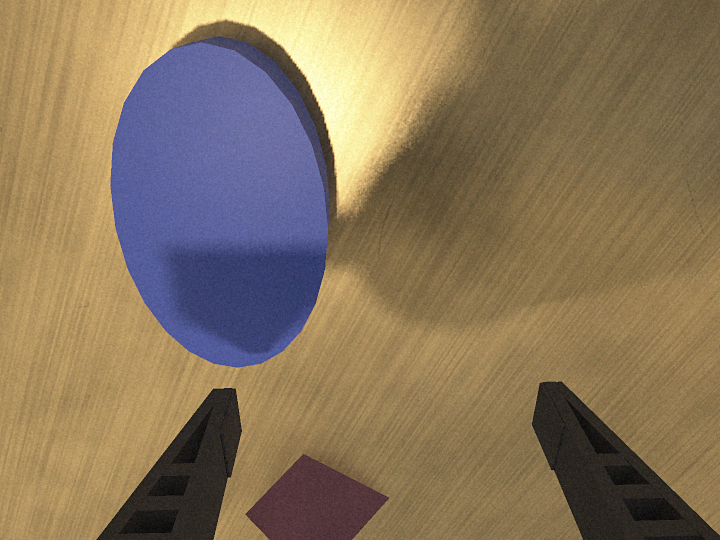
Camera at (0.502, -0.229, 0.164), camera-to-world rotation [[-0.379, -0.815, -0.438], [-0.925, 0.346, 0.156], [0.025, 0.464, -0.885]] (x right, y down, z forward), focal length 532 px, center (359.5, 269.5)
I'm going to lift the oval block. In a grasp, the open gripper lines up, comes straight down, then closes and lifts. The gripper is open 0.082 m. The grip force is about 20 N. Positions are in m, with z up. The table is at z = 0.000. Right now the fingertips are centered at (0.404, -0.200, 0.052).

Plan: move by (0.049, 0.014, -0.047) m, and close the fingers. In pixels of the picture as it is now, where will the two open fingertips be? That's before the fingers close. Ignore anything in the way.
(152, 209) and (411, 206)

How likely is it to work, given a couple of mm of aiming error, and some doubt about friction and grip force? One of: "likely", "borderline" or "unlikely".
unlikely

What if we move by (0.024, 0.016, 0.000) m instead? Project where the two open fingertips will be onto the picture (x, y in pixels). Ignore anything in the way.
(140, 364) and (455, 358)

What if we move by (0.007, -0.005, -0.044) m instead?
(264, 300) and (503, 296)
